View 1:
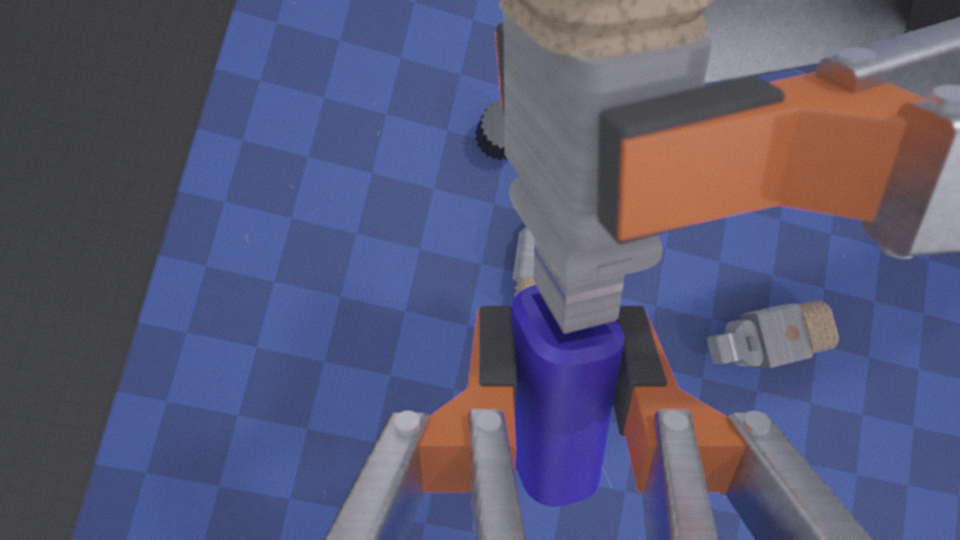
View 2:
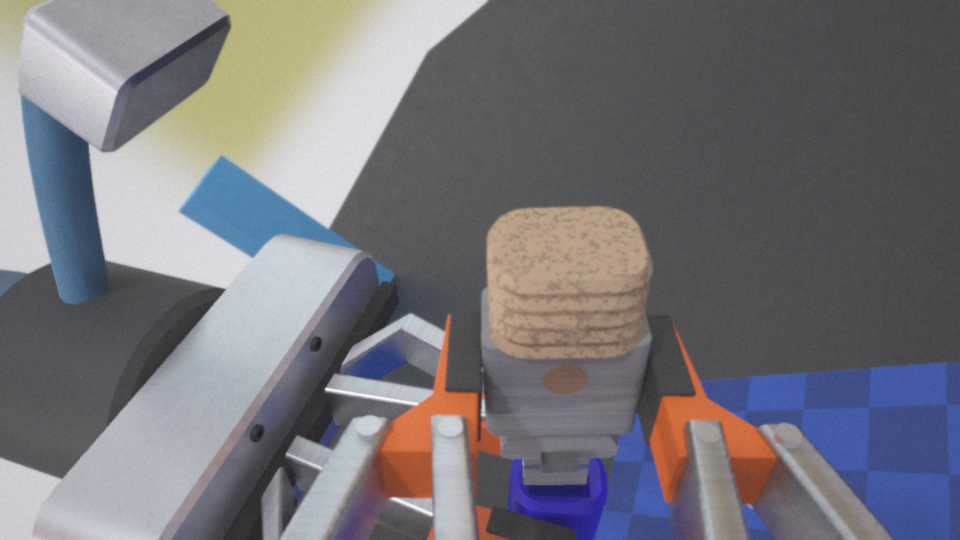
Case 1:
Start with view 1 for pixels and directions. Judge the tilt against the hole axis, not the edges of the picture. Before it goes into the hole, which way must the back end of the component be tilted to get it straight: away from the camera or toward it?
The back end must be tilted 4° away from the camera.
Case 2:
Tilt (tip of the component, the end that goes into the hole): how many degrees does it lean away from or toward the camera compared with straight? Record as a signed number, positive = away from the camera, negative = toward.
4°
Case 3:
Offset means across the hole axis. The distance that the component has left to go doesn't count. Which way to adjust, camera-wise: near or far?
Far.
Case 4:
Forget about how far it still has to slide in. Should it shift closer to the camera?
No
